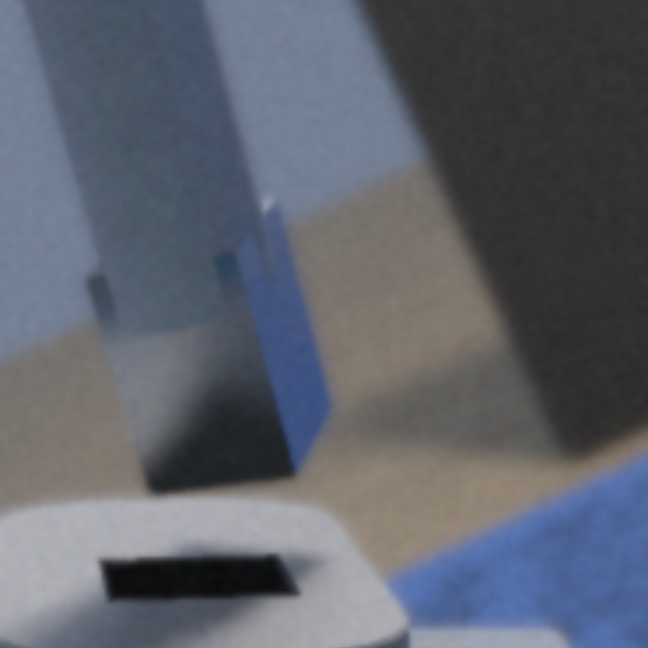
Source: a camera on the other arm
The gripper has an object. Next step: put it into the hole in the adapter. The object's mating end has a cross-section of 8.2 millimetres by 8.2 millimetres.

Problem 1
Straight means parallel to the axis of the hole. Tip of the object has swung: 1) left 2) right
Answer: 2
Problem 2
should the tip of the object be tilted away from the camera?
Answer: no
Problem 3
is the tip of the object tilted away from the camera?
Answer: yes
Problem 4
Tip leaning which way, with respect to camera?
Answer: Away from the camera.
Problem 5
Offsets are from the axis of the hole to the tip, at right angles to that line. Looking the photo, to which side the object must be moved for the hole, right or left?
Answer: Left
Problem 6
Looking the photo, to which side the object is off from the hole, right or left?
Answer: Right
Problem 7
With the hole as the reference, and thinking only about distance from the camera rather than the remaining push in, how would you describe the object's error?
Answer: Further from the camera than the target
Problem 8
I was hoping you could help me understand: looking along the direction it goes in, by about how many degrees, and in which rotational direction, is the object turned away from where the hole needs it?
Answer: 24° clockwise
